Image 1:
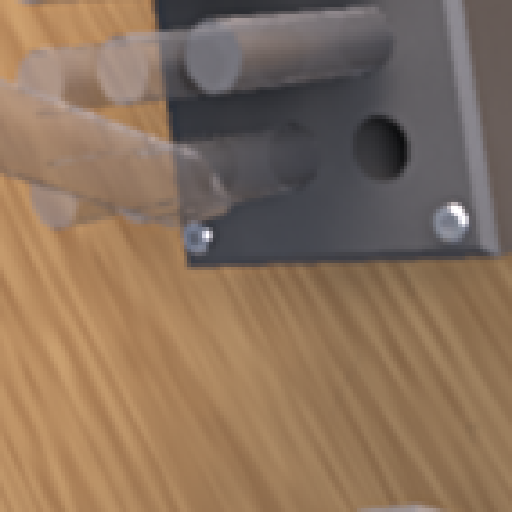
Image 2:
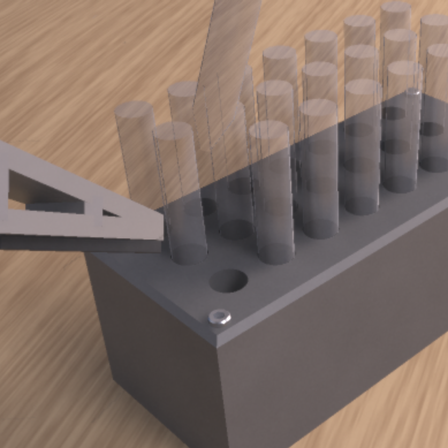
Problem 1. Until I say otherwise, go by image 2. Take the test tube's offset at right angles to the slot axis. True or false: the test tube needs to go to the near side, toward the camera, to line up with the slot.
False

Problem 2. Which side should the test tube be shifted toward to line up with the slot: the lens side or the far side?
the far side

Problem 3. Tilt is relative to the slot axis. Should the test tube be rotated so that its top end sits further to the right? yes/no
no

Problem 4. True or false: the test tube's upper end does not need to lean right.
true

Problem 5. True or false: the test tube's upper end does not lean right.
false

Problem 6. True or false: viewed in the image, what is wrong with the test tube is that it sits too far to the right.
False

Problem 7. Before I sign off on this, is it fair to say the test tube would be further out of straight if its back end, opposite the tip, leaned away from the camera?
Yes
